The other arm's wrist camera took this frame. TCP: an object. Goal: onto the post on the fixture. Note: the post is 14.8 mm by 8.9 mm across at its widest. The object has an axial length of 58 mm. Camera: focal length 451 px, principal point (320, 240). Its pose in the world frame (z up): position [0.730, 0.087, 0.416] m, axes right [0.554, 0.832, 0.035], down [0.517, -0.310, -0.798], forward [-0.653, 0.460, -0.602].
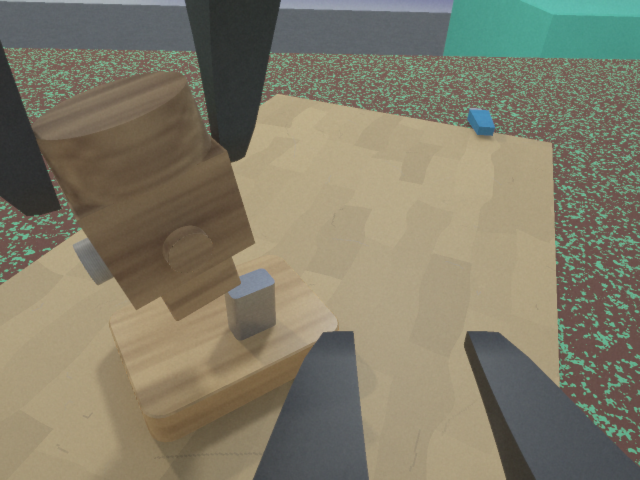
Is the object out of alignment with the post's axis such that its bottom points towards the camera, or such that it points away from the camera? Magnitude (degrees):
Away, 5°
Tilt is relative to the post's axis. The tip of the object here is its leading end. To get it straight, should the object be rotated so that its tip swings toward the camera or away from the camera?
Toward the camera
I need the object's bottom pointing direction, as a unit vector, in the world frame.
[-0.02, 0.20, -0.98]
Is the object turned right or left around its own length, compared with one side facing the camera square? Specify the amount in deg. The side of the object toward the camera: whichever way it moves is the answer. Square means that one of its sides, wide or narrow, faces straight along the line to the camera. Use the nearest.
Right, 7°
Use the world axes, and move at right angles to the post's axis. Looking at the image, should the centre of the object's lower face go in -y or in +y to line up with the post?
+y
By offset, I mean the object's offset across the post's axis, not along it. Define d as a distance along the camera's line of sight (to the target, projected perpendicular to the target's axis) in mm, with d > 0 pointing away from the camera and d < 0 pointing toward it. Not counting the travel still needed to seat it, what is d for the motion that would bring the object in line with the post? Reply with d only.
5.4
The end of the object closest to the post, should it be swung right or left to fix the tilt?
It should be swung left.
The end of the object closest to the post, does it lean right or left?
It leans right.
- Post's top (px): (249, 282)
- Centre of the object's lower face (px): (199, 287)
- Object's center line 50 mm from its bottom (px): (128, 138)
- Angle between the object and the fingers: 13°
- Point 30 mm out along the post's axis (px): (242, 201)
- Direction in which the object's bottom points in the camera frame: [0.12, 0.71, 0.70]
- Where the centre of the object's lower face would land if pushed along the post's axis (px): (202, 301)
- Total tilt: 11°
